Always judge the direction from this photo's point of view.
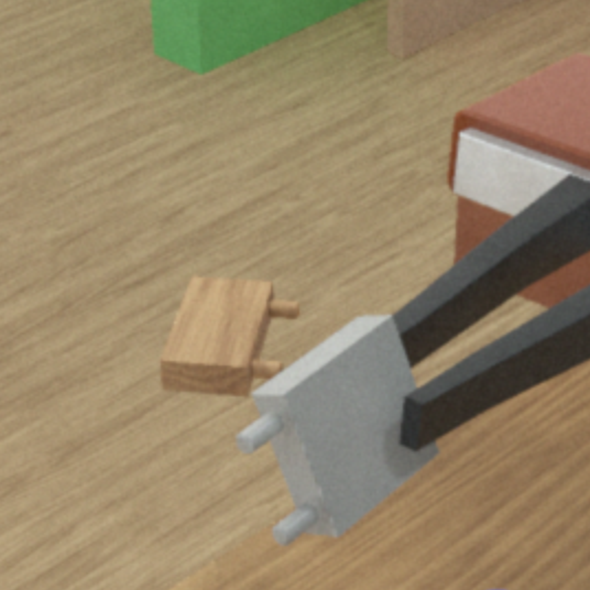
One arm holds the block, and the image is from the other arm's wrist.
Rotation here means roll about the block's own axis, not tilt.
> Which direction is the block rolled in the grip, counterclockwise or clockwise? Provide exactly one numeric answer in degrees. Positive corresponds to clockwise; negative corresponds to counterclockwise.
-25
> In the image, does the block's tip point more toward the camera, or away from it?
toward
